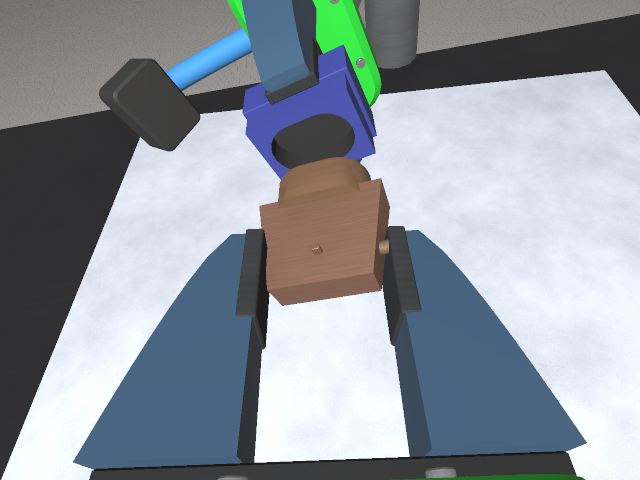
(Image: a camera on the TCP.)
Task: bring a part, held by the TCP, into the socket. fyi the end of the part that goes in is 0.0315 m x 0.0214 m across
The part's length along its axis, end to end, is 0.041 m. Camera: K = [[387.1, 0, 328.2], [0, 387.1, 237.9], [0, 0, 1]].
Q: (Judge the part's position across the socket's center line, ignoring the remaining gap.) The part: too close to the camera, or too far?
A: Too close
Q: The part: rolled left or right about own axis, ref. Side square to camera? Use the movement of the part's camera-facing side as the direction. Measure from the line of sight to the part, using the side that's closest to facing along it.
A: Left
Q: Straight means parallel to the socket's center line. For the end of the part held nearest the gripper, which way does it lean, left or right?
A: left
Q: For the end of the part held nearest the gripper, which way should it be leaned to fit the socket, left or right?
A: right
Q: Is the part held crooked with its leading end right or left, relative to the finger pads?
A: Right
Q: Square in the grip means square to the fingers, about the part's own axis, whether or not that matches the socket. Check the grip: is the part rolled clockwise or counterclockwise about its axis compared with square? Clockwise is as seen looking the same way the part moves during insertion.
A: Counterclockwise
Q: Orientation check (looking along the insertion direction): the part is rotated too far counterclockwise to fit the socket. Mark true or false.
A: False
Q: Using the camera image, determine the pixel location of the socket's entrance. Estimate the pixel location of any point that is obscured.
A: [312, 144]
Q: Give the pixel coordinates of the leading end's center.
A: [324, 182]
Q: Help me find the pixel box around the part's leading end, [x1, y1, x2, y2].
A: [282, 156, 368, 205]
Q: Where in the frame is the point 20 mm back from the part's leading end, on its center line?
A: [324, 229]
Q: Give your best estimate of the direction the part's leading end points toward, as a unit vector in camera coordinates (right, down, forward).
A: [0.00, -0.81, 0.58]
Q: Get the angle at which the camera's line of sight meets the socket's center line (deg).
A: 39
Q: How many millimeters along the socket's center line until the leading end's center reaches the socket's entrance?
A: 24.8 mm
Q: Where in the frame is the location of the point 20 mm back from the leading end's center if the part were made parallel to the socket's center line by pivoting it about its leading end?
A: [327, 228]
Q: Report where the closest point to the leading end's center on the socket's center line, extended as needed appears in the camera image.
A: [314, 190]
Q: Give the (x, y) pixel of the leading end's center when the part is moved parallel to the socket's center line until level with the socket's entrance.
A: [322, 136]
